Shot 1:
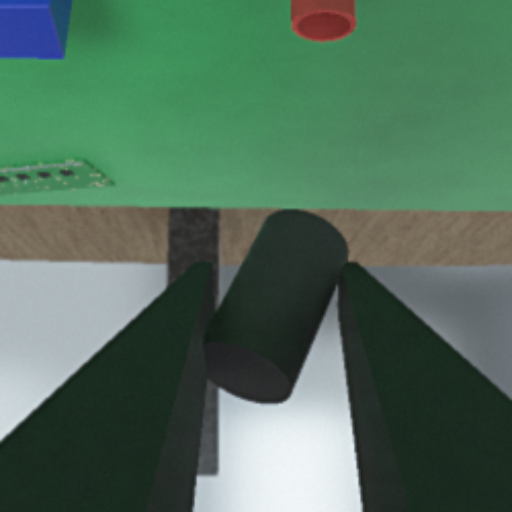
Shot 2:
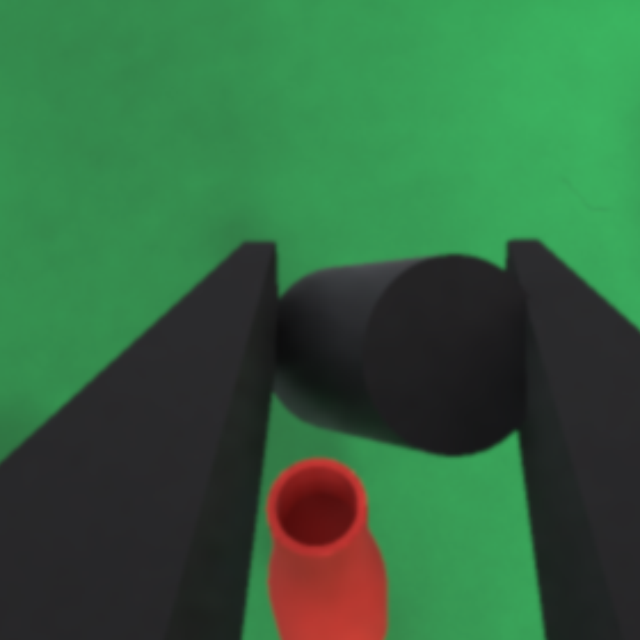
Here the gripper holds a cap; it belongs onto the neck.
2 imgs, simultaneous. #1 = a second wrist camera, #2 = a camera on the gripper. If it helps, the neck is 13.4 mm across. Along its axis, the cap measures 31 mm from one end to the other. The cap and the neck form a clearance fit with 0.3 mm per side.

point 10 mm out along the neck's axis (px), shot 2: [313, 479]
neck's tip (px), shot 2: [316, 505]

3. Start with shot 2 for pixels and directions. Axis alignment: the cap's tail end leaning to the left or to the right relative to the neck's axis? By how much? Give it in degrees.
18 degrees right
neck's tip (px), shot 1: [323, 26]
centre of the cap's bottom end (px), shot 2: [339, 347]

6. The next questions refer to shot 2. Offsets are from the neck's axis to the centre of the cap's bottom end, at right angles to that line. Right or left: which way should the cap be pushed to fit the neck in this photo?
It should be pushed to the left.

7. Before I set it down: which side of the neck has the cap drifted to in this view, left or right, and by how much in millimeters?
Right, 4.7 millimeters
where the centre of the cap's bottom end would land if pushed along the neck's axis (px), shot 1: [301, 30]
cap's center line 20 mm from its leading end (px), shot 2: [409, 351]
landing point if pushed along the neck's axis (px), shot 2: [351, 493]

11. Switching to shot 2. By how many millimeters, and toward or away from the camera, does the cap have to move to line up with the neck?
1.0 mm toward the camera.

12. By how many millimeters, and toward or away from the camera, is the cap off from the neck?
1.0 mm away from the camera.
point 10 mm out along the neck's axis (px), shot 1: [325, 68]

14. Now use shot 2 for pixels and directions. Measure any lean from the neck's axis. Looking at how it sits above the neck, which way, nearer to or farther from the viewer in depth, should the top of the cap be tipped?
Away from the viewer
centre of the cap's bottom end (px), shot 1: [305, 241]
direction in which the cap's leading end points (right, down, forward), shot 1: [0.35, -0.68, 0.65]
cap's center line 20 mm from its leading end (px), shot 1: [266, 323]

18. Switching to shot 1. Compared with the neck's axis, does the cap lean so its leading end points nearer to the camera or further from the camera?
further

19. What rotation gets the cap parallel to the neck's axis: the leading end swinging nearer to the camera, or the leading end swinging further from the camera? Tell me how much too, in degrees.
28 degrees nearer
